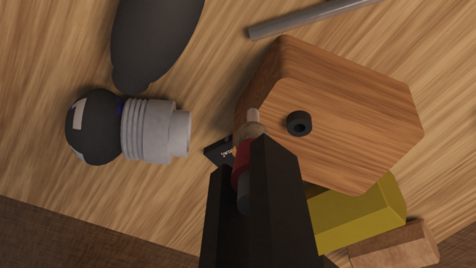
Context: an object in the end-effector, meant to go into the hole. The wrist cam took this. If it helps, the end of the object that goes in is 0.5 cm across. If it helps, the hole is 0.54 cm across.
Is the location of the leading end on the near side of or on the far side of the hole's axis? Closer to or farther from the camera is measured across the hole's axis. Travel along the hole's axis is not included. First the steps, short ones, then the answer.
Leading end at (252, 112), hole at (299, 128)
Gap along the axis ≈ 10.0 mm
Pushed straight in, it lands at (253, 96)
Its miss has a component of 32.8 px to the near side
Scale that way ≈ 1.7 px/mm
Offset = 32.8 / 1.7 = 19.3 mm
Final answer: near side
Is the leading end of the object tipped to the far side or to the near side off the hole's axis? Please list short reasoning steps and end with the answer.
If it were straight, the object would be seen about 43° from end-on
It's seen about 30° from end-on
Its tail end leans 43 - 30 = 13° to the near side, so its leading end points to the far side
Final answer: far side
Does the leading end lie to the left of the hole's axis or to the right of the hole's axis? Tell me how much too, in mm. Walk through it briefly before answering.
Leading end at (252, 112), hole at (299, 128)
Gap along the axis ≈ 10.0 mm
Pushed straight in, it lands at (253, 96)
Its miss has a component of 45.2 px left
Scale that way ≈ 2.31 px/mm
Offset = 45.2 / 2.31 = 19.6 mm
Final answer: 19.6 mm left
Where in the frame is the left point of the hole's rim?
(293, 128)
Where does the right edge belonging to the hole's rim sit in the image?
(305, 127)
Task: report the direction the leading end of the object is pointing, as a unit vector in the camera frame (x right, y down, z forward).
[0.03, -0.54, 0.84]
